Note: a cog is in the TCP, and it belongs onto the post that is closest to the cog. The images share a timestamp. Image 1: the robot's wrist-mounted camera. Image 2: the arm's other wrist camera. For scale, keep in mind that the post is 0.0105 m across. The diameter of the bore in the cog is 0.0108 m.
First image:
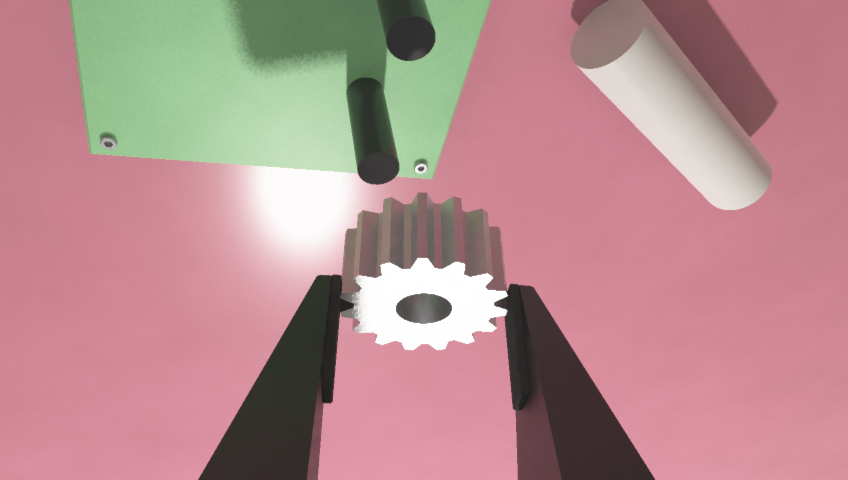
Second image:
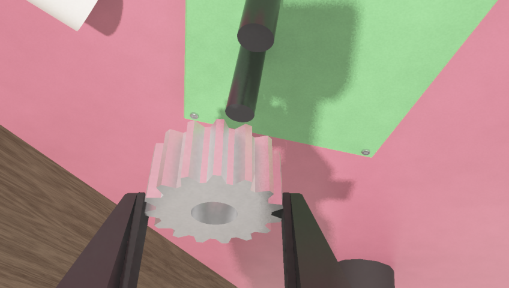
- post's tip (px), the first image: (378,168)
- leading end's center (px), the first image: (423,245)
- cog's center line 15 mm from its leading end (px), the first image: (423,308)
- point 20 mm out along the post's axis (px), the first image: (389,227)
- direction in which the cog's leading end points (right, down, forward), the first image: [-0.01, -0.79, 0.62]
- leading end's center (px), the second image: (217,160)
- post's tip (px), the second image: (255,38)
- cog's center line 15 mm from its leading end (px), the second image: (214,213)
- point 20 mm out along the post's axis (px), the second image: (244,92)
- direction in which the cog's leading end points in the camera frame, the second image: [-0.01, -0.79, 0.62]
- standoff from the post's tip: 35.0 mm
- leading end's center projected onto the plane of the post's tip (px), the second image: (240,61)
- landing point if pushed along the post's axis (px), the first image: (399,137)
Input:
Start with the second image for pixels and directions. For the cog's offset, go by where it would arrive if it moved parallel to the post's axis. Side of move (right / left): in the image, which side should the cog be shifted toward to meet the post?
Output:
Right
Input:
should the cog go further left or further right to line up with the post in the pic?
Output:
further right
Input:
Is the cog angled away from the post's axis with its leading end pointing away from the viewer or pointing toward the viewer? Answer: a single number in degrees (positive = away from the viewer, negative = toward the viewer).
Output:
7
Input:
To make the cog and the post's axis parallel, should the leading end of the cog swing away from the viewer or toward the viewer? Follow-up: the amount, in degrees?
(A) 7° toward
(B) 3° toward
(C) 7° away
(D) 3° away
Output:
A
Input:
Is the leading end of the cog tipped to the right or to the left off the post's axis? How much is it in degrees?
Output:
left, 8°
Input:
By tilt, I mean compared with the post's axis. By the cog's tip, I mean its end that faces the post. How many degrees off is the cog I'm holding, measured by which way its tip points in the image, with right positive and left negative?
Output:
-8°
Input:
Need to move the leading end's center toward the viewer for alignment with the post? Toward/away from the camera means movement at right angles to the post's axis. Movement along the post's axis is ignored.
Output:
yes
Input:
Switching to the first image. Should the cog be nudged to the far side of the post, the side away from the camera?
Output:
Yes
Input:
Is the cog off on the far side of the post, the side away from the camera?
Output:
No
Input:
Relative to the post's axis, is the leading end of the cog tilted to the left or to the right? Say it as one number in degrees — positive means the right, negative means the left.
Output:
9
